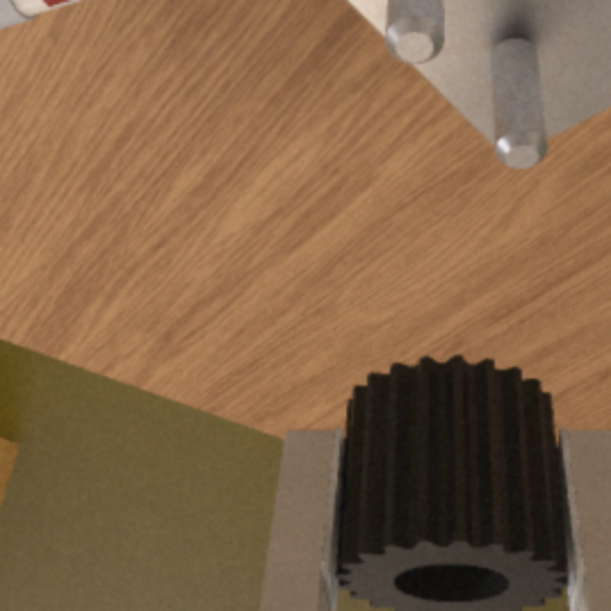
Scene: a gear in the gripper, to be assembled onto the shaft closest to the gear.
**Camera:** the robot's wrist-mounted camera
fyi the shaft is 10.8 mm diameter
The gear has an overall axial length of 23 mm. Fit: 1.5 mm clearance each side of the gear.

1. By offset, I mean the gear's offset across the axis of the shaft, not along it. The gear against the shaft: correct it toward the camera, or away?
toward the camera

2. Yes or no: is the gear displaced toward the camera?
No

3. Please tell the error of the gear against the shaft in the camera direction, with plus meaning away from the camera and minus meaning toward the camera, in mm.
+5.0 mm

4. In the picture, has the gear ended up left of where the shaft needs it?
No
